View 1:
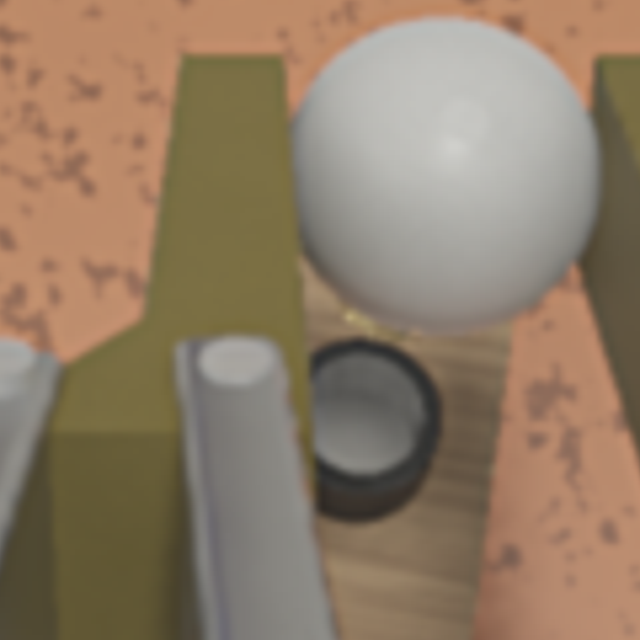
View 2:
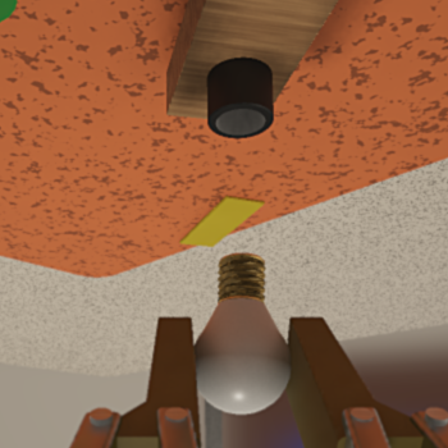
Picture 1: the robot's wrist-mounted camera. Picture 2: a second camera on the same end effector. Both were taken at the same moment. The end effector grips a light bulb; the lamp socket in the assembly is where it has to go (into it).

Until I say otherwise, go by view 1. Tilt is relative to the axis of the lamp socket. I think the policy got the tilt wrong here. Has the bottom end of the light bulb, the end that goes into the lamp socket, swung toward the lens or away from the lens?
away
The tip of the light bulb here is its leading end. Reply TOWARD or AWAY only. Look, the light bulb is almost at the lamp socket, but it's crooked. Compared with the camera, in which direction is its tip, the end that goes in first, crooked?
AWAY
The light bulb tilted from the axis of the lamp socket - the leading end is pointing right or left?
Left
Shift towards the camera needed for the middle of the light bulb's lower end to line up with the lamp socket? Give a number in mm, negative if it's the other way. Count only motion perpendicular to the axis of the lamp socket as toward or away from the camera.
0.7
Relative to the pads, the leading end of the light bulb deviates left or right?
Left
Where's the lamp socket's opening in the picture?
[362, 413]
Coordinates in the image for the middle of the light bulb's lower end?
[395, 277]
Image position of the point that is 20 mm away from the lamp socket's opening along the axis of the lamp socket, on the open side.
[374, 359]
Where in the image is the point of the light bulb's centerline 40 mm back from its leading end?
[455, 140]
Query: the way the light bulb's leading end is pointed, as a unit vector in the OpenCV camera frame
[-0.04, 0.34, 0.94]
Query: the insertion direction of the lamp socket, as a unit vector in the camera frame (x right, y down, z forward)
[0.00, 0.42, 0.91]
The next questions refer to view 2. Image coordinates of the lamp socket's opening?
[240, 122]
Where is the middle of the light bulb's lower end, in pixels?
[241, 261]
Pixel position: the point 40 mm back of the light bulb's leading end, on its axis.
[240, 395]
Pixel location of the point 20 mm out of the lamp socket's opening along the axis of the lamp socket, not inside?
[241, 184]
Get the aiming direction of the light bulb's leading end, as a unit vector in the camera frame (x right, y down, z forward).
[0.04, -0.96, 0.26]
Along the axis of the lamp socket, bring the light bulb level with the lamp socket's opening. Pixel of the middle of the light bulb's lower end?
[238, 123]
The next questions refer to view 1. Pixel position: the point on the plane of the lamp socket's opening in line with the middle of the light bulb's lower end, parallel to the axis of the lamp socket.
[365, 408]
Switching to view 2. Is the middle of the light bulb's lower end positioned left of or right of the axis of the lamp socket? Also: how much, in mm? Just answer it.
Left, 0.5 mm
